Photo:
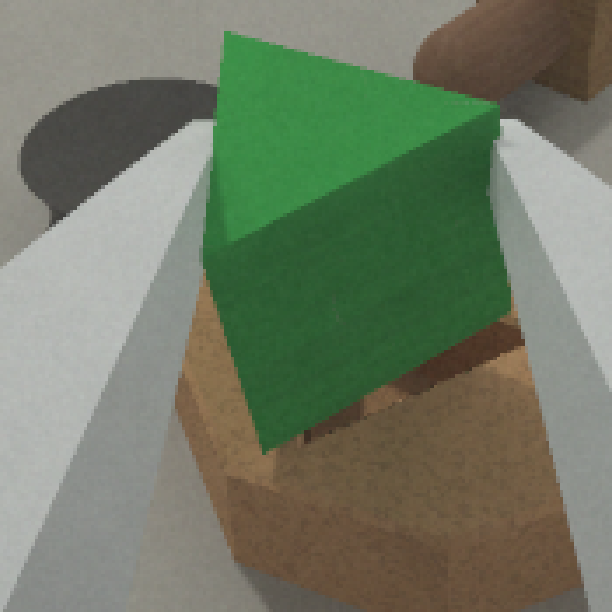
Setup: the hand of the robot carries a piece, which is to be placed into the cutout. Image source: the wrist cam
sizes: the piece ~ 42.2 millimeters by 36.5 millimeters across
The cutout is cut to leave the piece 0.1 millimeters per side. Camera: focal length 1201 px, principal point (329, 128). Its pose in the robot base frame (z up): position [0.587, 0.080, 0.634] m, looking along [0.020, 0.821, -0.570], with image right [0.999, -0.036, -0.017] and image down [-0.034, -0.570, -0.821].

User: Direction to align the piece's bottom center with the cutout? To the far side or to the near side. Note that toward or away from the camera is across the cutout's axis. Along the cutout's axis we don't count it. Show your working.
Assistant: Bottom at (348, 325), cutout at (386, 333)
Gap along the axis ≈ 7.2 mm
Pushed straight in, it lands at (349, 360)
Its miss has a component of 27.0 px to the near side
Scale that way ≈ 4.61 px/mm
Offset = 27.0 / 4.61 = 5.9 mm
Answer: Far side
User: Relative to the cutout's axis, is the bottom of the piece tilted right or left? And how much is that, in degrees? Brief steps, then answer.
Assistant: Bottom at (348, 325)
30 mm back along its center line: (320, 188)
If it were straight, that would be at (347, 165)
The difference has a component of 25.7 px left
At about 7.4 px/mm, that's 25.7 / 7.4 = 3.5 mm
Its back end leans asin(3.5 / 30) = 7° that way, so its bottom points right
Answer: 7° right
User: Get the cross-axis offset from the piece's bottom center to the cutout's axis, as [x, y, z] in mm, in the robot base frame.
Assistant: [6.1, 5.5, 0.0]
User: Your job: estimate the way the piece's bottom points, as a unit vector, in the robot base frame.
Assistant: [0.12, 0.14, -0.98]
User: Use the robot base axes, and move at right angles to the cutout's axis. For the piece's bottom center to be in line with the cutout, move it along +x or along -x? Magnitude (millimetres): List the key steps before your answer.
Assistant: Move right ≈ 5.8 mm, along [1.00, -0.06, 0.00]
Move to the far side ≈ 5.9 mm, along [0.06, 1.00, 0.00]
x: 5.8 × 1.0 + 5.9 × 0.06 = 6.2 mm
Answer: 6.2 mm +x
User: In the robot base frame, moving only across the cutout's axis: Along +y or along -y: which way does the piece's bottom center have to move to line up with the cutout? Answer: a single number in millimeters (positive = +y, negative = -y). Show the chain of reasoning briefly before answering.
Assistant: Move right ≈ 5.8 mm, along [1.00, -0.06, 0.00]
Move to the far side ≈ 5.9 mm, along [0.06, 1.00, 0.00]
y: 5.8 × -0.06 + 5.9 × 1.0 = 5.6 mm
Answer: 5.6
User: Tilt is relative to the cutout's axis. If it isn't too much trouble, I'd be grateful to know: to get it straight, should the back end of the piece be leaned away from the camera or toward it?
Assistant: Away
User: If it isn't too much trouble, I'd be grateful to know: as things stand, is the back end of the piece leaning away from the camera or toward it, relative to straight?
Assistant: Toward
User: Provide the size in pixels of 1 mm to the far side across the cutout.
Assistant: 4.5
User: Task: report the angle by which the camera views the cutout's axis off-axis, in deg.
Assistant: 46
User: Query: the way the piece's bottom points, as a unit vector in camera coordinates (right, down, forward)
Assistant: [0.14, 0.72, 0.68]
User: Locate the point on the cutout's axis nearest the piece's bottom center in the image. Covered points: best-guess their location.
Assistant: (386, 299)
